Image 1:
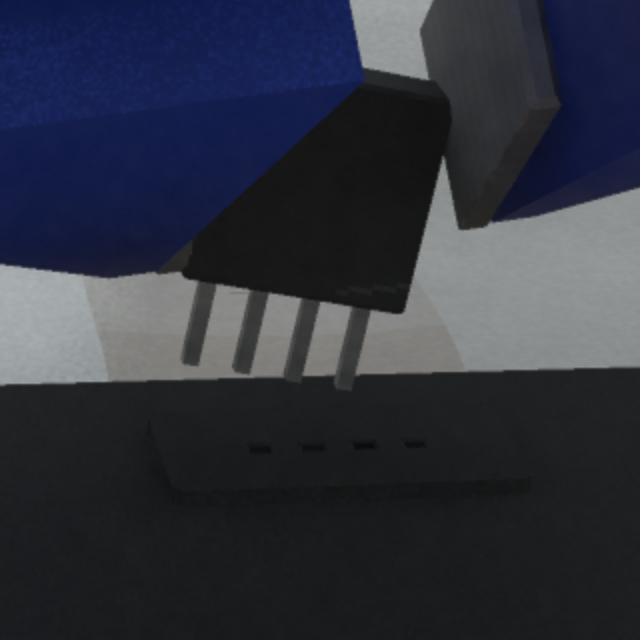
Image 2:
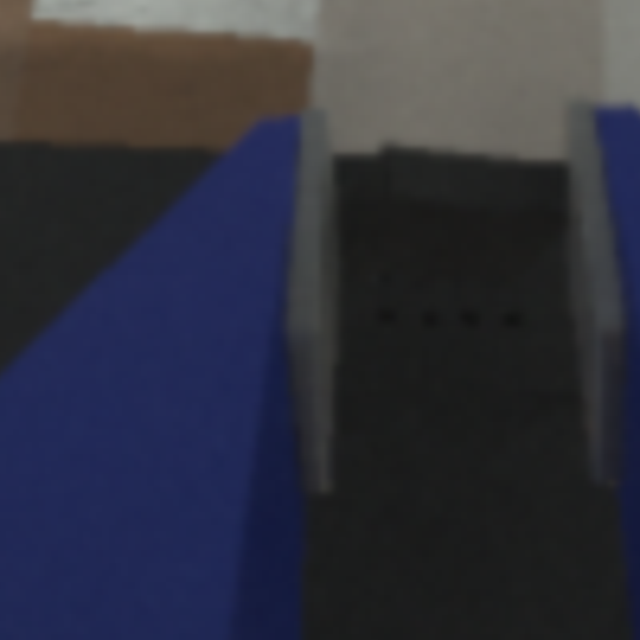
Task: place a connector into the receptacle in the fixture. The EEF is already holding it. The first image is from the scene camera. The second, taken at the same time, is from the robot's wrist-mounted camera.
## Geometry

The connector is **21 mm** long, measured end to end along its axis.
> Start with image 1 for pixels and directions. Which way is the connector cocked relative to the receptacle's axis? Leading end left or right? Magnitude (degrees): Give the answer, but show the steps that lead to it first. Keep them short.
Leading end at [266, 374]
10 mm back along its center line: [299, 233]
If it were straight, that would be at [269, 231]
The difference has a component of 30.1 px right
At about 15.45 px/mm, that's 30.1 / 15.45 = 1.9 mm
Its rear end leans asin(1.9 / 10) = 11° that way, so its leading end points left
Final answer: left, 11°

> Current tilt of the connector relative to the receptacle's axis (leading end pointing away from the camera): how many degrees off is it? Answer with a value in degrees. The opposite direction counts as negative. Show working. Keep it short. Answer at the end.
If it were straight, the connector would be seen about 68° from end-on
It's seen about 71° from end-on
Its rear end leans 71 - 68 = 3° away from the camera, so its leading end points toward the camera
Final answer: -3

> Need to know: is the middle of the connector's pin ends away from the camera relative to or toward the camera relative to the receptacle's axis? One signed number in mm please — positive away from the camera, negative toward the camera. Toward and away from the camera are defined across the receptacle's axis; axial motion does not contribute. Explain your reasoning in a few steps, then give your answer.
Image 1: leading end at [266, 374], receptacle at [338, 445]
Image 2: leading end at [399, 281], receptacle at [450, 317]
Let g be the gap along the axis, d the offset away from image 1's camera, and s the offset to the right in image 1
s ≈ -4.9 mm
In image 1 it looks 4.5 mm out along the axis: 0.92 g + 0.39 d = 4.5
In image 2 it looks 1.6 mm out along the axis: 0.37 g + 0.92 d + 0.12 s = 1.6
Solving: g = 4.7 mm, d = 0.5 mm
Final answer: 0.5

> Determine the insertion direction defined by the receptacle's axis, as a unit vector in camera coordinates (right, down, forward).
[-0.08, 0.89, 0.45]

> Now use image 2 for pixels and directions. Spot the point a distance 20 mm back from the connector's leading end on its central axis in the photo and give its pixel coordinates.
[476, 186]

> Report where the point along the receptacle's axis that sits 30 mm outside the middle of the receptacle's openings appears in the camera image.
[496, 172]

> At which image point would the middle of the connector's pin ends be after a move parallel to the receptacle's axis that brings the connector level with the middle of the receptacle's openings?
[394, 301]

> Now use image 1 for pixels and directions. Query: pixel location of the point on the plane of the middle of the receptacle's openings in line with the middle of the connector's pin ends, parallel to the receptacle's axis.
[265, 439]
